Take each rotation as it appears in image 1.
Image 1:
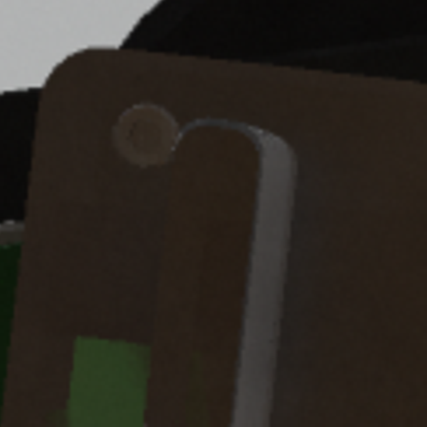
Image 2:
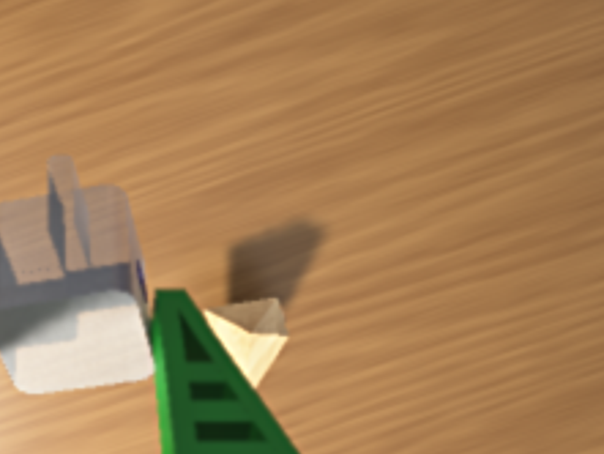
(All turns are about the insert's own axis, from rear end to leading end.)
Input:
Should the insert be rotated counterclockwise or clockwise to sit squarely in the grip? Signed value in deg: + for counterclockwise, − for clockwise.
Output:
13.9
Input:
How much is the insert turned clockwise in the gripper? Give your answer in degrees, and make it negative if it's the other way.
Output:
13.9
